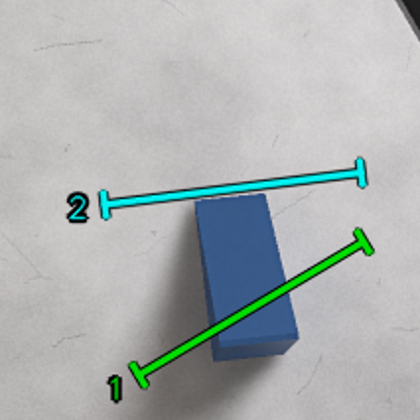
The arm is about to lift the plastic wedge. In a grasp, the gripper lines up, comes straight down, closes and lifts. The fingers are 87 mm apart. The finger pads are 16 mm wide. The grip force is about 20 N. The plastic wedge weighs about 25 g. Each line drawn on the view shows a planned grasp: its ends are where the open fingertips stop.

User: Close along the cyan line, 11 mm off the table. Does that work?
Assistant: No.
